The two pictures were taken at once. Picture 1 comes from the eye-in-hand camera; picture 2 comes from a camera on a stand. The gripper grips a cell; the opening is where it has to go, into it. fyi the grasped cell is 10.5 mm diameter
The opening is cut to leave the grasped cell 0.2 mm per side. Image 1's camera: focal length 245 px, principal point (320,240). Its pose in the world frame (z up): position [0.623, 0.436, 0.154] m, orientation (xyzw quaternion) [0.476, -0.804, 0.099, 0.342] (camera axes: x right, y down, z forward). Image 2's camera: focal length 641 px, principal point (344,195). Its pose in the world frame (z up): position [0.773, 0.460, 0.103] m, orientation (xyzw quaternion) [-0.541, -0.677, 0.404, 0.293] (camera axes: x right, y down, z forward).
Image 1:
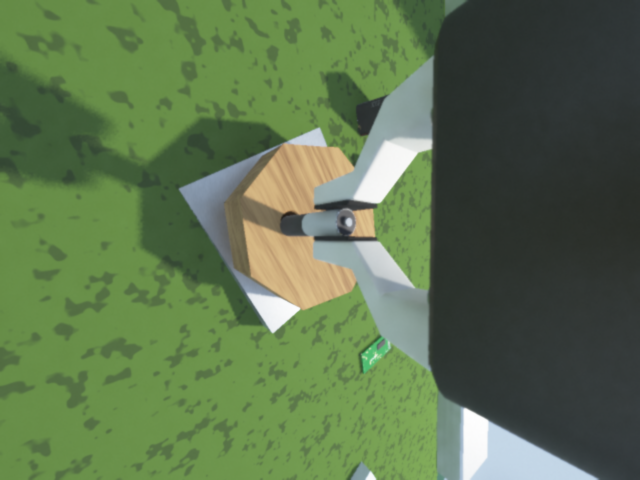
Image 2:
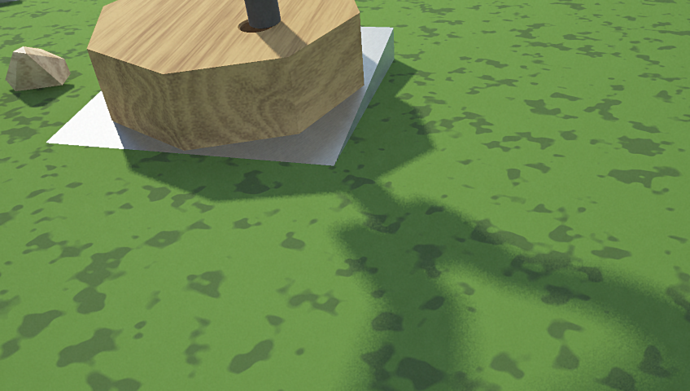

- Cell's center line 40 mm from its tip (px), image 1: (339,222)
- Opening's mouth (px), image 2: (256,24)
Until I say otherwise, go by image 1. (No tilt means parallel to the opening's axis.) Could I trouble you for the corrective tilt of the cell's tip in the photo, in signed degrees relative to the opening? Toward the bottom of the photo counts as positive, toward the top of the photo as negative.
-2°
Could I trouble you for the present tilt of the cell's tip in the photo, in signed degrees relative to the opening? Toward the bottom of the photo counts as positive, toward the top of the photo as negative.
+2°
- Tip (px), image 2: (265,22)
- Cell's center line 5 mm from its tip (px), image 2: (262,7)
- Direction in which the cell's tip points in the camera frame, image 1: [-0.59, -0.01, 0.80]
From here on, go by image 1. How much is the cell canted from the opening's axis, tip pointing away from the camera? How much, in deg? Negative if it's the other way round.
0
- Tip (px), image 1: (288,226)
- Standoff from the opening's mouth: 0.3 mm
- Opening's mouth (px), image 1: (291,221)
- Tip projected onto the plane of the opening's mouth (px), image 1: (288,226)
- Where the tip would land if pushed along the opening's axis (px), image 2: (265,23)
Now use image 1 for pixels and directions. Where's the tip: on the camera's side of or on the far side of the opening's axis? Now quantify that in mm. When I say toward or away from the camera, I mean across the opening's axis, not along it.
Camera's side, 1.7 mm
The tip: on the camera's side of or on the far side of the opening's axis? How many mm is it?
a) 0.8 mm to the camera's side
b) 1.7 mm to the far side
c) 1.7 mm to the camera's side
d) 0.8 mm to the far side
c
